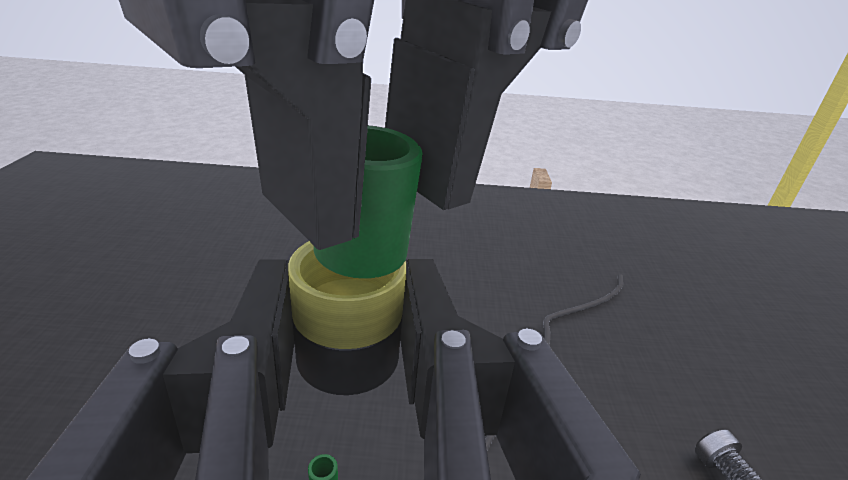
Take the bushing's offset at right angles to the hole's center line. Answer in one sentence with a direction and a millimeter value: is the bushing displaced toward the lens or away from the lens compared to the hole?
It is displaced 4.8 mm toward the lens.
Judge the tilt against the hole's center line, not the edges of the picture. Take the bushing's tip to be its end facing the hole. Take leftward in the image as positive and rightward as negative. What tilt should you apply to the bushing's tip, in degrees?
-3°
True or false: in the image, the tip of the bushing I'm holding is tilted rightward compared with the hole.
False
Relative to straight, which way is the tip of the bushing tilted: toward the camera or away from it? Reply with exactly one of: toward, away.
away
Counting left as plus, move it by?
2.8 mm
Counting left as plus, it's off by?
-2.8 mm
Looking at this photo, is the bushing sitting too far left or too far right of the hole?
It's sitting too far right.
